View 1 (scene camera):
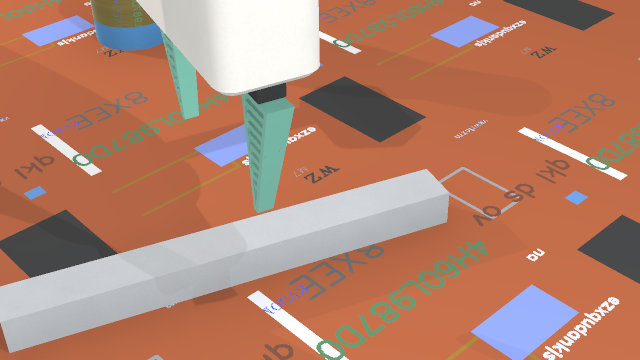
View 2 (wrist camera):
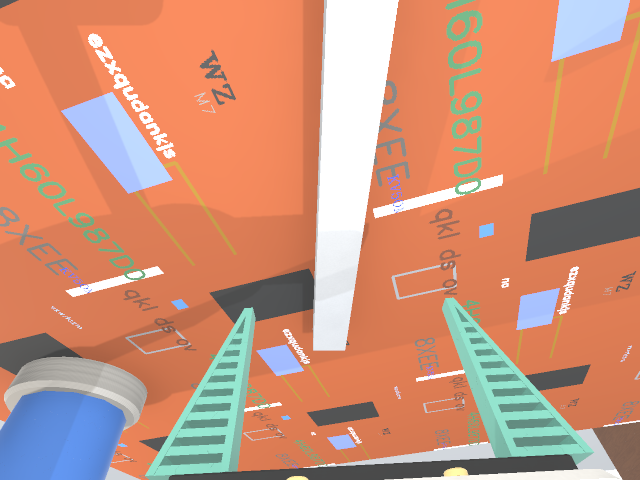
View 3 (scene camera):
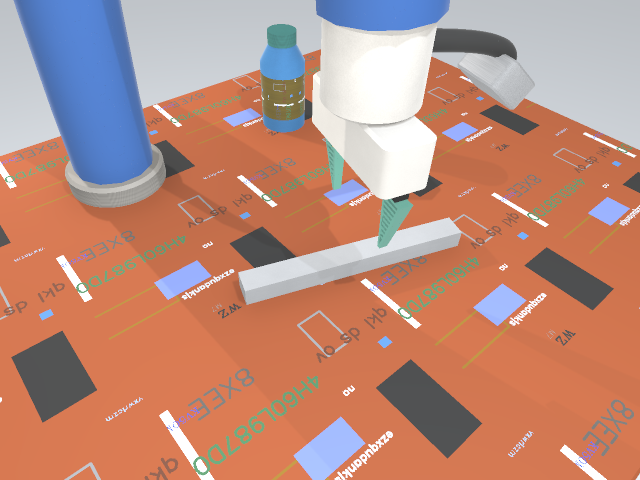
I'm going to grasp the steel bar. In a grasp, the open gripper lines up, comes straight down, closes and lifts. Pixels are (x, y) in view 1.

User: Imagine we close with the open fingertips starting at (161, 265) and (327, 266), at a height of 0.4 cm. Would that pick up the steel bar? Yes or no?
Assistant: No
